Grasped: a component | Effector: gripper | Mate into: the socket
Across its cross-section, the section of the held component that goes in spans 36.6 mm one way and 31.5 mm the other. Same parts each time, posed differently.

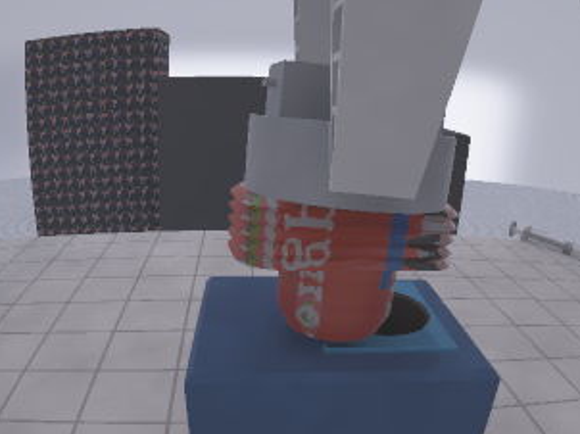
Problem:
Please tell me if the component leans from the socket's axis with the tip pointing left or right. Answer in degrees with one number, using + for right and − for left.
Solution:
-2

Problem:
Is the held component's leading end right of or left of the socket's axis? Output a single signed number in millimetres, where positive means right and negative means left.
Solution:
-12.5
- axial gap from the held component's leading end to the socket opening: 2.1 mm

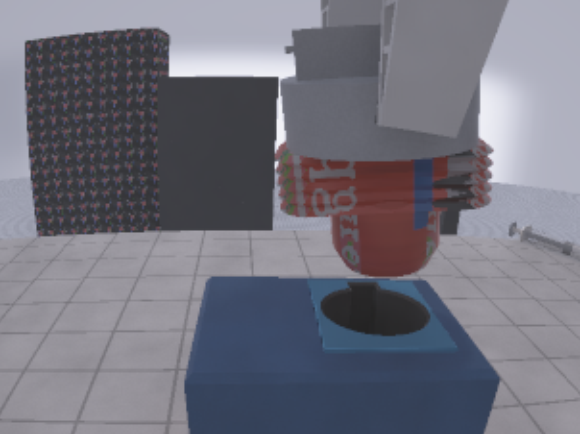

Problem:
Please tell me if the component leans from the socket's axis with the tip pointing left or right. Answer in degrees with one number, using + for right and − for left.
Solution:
7

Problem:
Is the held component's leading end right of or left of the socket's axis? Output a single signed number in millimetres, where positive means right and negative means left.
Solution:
1.3
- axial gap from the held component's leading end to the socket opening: 16.5 mm

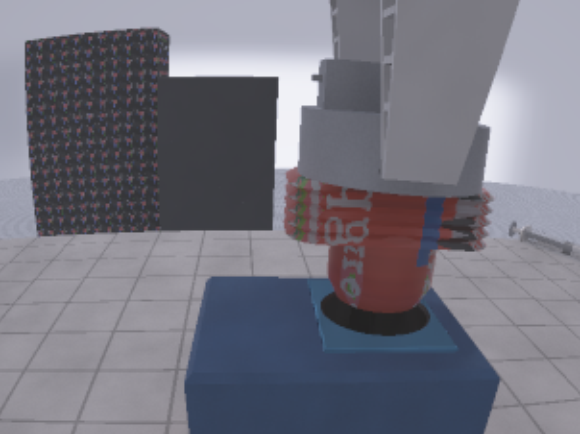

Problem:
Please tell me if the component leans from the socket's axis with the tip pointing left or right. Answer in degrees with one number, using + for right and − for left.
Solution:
0

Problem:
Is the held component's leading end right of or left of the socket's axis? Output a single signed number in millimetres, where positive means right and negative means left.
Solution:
0.0
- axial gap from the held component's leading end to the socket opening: 5.1 mm

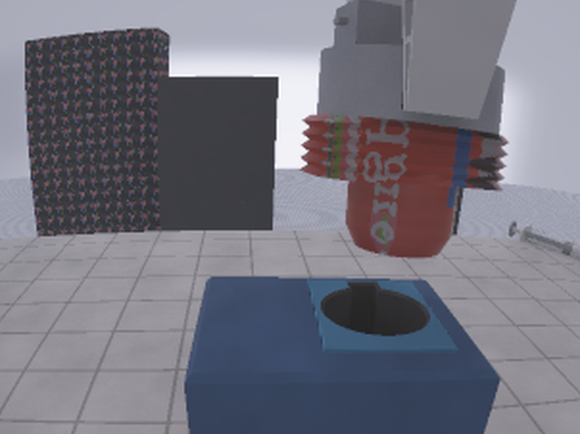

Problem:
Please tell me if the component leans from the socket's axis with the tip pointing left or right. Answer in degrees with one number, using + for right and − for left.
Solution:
1

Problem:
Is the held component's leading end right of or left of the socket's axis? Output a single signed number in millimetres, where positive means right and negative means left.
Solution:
4.0
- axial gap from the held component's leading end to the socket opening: 20.7 mm

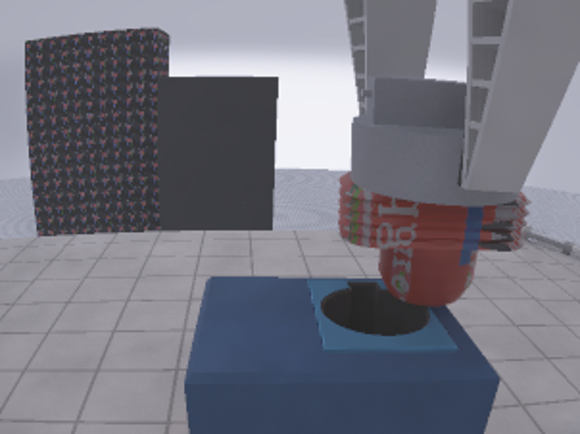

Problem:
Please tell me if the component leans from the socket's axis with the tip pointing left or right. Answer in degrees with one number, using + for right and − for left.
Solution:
2

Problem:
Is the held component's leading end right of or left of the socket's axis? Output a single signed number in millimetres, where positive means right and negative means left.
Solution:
14.5
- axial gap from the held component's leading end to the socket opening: 3.3 mm

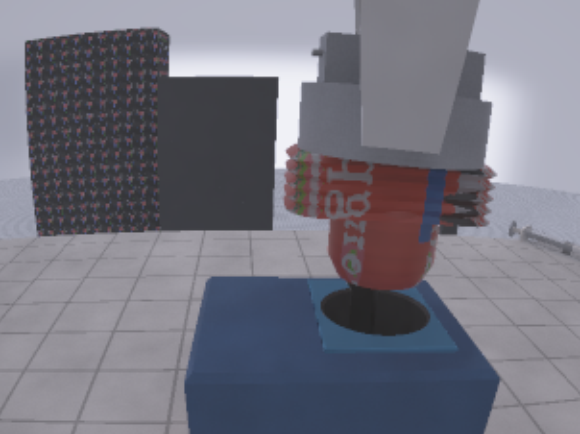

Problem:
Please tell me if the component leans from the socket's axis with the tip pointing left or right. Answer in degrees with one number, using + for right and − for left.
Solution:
0

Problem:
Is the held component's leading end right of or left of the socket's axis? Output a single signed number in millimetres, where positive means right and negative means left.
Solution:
-0.3
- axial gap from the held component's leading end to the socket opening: 11.9 mm

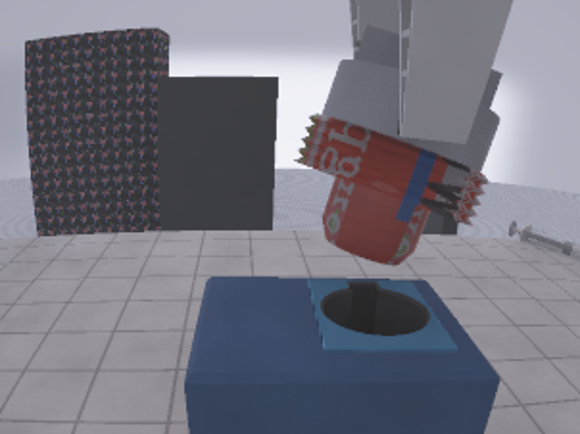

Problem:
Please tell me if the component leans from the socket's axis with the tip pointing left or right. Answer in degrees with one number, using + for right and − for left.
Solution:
-14

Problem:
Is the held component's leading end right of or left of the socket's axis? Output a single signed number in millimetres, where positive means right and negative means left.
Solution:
-6.1
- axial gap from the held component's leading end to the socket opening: 14.6 mm
